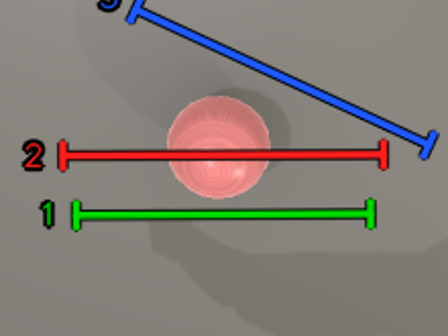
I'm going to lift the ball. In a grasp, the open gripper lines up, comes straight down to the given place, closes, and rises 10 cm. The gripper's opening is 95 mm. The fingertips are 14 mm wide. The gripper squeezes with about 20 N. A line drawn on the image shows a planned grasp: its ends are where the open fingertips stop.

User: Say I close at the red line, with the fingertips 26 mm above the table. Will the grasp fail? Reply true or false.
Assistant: true
